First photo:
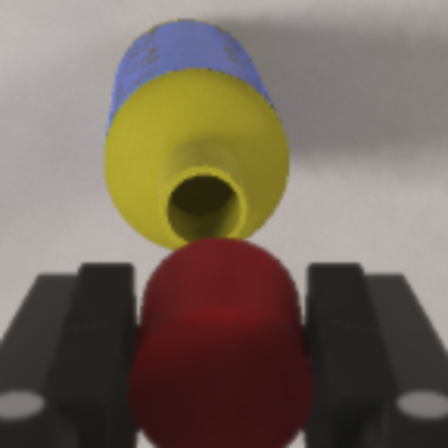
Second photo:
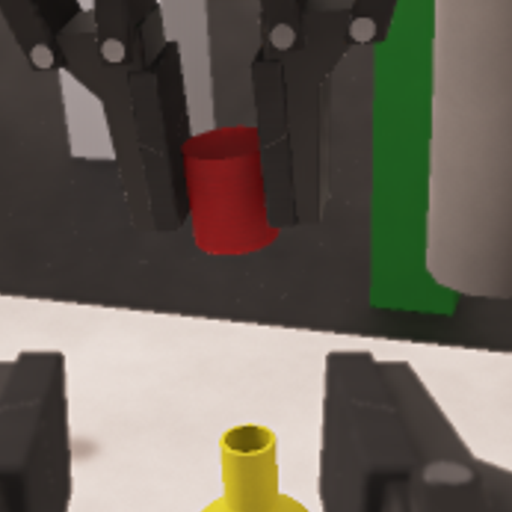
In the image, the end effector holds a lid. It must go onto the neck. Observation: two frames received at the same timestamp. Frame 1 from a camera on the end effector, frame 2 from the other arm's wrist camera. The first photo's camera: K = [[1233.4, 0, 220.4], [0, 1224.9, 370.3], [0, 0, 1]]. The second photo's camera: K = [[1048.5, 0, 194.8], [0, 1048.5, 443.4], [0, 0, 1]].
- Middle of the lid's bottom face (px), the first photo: [220, 311]
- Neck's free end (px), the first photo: [203, 210]
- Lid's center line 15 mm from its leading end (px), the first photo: [220, 364]
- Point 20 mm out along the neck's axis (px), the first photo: [209, 247]
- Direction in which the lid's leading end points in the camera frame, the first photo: [0.00, -0.43, 0.90]
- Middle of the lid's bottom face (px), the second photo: [237, 236]
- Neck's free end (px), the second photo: [247, 438]
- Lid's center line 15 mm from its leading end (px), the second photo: [229, 174]
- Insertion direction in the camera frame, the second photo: [0.08, 0.82, 0.56]
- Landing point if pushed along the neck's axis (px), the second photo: [249, 433]
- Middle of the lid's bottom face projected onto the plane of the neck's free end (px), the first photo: [203, 194]

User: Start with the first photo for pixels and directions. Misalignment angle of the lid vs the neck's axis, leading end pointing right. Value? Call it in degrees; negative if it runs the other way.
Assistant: 3

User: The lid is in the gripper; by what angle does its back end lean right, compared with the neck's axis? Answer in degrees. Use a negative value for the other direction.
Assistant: -3

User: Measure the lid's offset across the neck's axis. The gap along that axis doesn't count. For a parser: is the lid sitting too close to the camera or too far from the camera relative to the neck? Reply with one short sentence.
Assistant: It is too close to the camera.
